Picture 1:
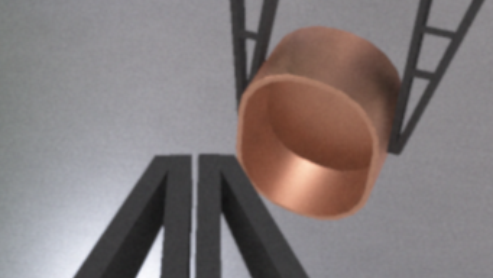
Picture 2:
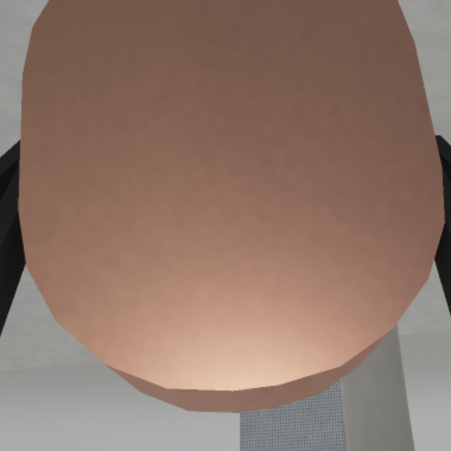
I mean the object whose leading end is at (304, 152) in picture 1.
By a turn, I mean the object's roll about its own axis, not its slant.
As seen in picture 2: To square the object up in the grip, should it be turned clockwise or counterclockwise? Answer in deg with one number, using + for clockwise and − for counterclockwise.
5.3

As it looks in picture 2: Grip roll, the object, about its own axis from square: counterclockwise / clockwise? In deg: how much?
5.3° counterclockwise

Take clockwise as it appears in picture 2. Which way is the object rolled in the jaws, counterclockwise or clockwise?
Counterclockwise

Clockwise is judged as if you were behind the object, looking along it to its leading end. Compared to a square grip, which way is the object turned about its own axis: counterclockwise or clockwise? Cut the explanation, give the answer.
Counterclockwise
